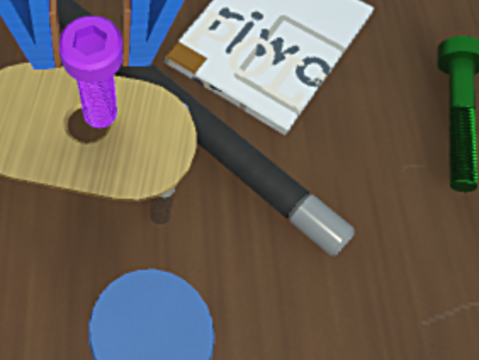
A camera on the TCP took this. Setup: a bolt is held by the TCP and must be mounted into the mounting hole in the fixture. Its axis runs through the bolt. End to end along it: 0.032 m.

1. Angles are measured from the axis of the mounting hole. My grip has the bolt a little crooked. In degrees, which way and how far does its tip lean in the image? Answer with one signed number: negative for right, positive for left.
-2.5°
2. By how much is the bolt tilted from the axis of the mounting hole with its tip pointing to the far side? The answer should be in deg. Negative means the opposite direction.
3.0
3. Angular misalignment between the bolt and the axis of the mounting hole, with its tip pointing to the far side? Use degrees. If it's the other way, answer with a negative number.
3.0
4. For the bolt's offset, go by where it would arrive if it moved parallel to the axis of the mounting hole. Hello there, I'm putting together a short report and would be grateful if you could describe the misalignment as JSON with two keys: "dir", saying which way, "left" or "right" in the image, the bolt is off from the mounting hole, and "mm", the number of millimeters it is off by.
{"dir": "right", "mm": 3.2}
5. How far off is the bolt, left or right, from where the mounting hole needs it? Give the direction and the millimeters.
3.2 mm right
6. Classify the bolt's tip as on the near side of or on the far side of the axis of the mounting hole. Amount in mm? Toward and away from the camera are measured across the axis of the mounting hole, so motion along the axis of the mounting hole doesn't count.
1.4 mm to the far side
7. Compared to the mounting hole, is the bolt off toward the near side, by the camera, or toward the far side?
Toward the far side, 1.4 mm.
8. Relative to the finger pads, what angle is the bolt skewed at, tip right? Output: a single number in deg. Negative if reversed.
3.3
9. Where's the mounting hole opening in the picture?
(87, 122)
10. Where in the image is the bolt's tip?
(100, 113)
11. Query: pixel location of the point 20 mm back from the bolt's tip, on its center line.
(94, 70)
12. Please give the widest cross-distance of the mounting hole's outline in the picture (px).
41
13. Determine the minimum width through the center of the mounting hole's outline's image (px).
35
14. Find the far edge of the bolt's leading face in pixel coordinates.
(99, 98)
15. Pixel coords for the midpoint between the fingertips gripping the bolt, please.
(91, 56)
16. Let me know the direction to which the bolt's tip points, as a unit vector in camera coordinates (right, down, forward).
[0.08, 0.49, 0.87]
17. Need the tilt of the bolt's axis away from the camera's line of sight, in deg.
26.5
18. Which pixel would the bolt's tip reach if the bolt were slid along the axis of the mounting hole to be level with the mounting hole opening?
(100, 116)
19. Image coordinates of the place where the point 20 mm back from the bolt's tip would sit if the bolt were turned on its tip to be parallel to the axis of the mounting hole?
(98, 65)
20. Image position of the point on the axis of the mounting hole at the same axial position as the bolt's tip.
(87, 119)
